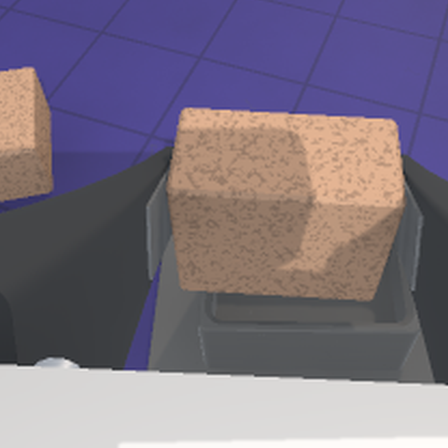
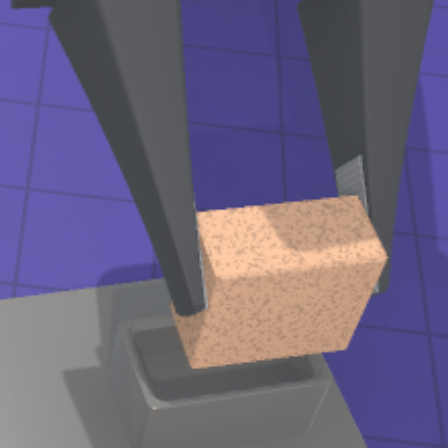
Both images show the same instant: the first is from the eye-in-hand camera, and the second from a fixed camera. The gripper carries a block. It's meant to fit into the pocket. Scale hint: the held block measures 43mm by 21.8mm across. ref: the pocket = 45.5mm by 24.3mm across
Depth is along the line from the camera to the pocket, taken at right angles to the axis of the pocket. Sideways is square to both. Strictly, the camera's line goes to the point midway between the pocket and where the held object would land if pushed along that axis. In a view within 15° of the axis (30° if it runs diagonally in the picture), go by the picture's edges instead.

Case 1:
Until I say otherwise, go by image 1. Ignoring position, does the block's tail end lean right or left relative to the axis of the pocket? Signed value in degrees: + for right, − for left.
1
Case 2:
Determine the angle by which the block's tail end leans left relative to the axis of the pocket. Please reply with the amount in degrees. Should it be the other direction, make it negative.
-1
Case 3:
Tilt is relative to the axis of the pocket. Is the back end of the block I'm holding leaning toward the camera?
No.
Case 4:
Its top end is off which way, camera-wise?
Away from the camera.
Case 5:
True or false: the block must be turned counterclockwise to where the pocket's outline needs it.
True
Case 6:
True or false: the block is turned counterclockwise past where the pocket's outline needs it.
False
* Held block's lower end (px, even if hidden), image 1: [278, 254]
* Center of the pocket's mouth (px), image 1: [308, 271]
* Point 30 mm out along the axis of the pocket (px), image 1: [317, 200]
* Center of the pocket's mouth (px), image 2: [224, 350]
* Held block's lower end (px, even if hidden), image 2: [257, 328]
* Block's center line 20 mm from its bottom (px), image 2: [274, 278]
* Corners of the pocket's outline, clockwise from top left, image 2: [131, 328], [287, 306], [319, 374], [157, 398]
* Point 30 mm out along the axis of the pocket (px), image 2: [249, 274]
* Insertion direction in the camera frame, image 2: [-0.06, 0.58, 0.81]
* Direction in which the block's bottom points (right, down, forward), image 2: [-0.05, 0.56, 0.83]
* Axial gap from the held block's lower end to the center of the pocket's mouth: 7.7 mm
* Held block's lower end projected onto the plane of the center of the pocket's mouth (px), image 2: [250, 347]
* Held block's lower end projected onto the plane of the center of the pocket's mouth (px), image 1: [277, 270]
